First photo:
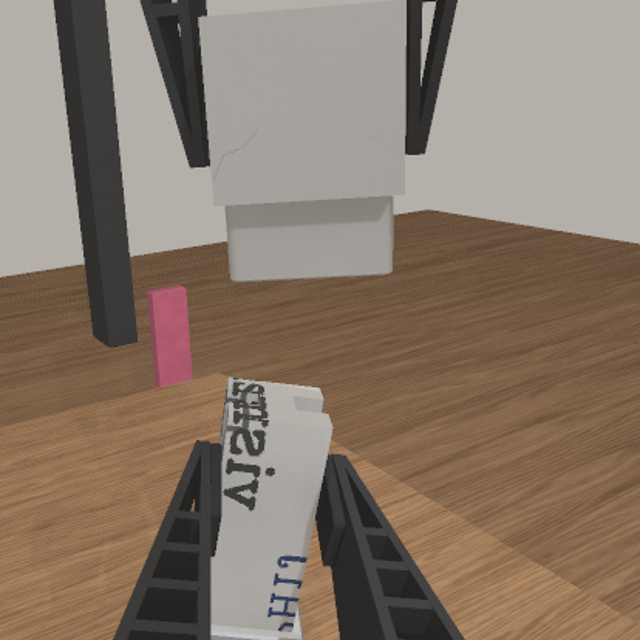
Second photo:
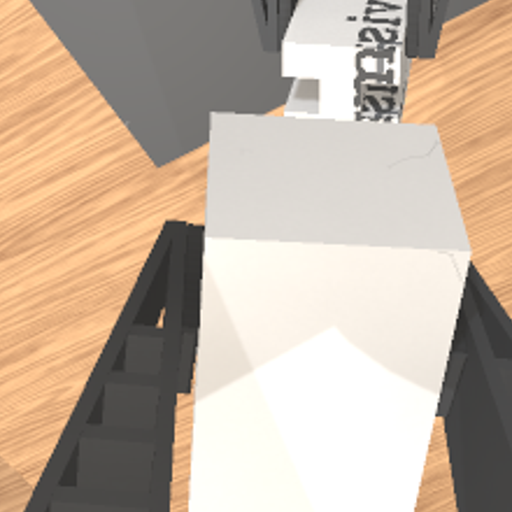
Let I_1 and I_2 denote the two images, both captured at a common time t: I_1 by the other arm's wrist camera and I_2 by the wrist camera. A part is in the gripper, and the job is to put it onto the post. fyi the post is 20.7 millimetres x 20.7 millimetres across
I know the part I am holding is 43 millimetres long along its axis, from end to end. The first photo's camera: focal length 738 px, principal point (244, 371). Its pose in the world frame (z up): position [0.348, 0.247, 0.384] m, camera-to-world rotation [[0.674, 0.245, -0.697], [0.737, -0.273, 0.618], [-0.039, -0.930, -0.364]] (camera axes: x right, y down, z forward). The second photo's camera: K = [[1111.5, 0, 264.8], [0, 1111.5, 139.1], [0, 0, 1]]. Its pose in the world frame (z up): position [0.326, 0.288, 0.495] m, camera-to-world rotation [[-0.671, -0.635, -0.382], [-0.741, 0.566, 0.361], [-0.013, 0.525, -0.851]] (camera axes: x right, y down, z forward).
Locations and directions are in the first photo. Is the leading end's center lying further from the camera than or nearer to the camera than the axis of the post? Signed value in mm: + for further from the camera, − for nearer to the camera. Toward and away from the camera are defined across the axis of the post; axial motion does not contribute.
1.2
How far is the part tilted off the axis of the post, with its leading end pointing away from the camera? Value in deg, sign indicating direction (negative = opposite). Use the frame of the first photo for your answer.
1.7
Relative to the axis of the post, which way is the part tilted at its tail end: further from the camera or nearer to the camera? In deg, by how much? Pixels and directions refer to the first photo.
nearer, 1.7 degrees
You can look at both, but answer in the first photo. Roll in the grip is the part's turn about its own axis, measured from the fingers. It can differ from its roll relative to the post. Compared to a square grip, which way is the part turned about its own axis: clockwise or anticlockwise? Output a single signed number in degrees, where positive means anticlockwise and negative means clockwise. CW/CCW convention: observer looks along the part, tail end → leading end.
3.5
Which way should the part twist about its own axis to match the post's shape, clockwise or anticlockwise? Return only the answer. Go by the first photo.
anticlockwise
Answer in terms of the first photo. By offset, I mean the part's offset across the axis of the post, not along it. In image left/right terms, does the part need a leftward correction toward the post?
Yes
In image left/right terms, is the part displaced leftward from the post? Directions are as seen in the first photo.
No
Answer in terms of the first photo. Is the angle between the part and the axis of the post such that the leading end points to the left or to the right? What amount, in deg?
right, 11.7 degrees
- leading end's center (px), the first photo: (310, 260)
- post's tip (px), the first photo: (277, 400)
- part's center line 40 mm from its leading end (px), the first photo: (301, 37)
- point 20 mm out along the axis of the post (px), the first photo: (292, 309)
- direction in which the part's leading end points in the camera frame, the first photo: [0.07, 0.93, 0.36]
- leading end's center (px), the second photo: (302, 197)
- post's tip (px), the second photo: (340, 98)
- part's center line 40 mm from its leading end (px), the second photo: (316, 378)
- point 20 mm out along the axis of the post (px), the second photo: (324, 158)
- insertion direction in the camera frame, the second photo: [0.19, -0.53, 0.83]
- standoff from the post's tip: 30.0 mm
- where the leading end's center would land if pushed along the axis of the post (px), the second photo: (329, 102)
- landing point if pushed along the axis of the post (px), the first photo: (286, 400)
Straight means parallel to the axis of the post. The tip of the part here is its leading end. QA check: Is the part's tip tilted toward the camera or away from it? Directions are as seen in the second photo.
The tip is tilted 2.7° away from the camera.
